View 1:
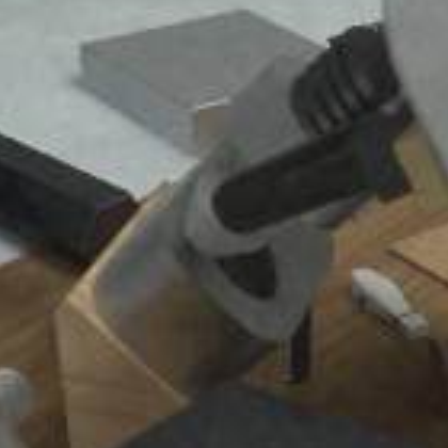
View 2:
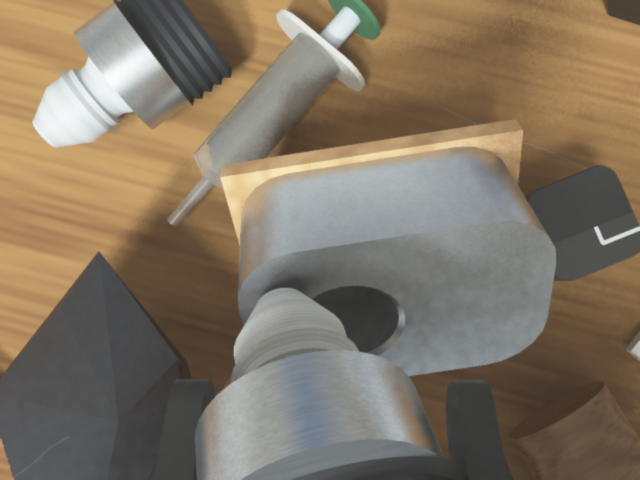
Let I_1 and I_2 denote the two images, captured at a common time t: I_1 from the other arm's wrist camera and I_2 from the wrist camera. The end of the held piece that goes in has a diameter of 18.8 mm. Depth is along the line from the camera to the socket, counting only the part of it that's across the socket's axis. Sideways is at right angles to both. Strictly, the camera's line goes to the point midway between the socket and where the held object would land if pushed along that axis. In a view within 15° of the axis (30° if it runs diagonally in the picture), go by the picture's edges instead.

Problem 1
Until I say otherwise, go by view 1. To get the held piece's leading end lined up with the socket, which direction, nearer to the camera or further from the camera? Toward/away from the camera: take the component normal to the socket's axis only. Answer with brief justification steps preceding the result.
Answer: View 1: tip at (201, 239), socket at (246, 259)
View 2: tip at (281, 306), socket at (349, 326)
Let g be the gap along the axis, d the offset away from view 1's camera, and s the offset downward in view 1
s ≈ -9.3 mm
In view 1 it looks -4.4 mm out along the axis: 0.85 g + 0.53 d + 0.01 s = -4.4
In view 2 it looks -11.3 mm across the axis (right is positive): 0.99 d - 0.14 s = -11.3
Solving: g = 2.9 mm, d = -12.7 mm
So: further
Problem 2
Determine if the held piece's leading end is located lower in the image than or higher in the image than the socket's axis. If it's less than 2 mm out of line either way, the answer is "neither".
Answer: higher
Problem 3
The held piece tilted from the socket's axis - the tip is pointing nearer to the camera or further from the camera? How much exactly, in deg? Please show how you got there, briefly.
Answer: If it were straight, the held piece would be seen about 57° from end-on
It's seen about 65° from end-on
Its rear end leans 65 - 57 = 8° further from the camera, so its tip points nearer to the camera
So: nearer, 8°
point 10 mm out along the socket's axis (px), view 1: (276, 233)
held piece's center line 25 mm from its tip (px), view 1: (285, 164)
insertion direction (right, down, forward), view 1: [-0.68, 0.50, 0.54]
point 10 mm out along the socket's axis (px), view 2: (355, 367)
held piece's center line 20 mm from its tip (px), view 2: (302, 398)
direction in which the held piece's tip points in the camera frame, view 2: [-0.21, -0.62, 0.76]
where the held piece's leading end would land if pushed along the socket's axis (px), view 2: (281, 295)
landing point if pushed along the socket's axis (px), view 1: (193, 247)
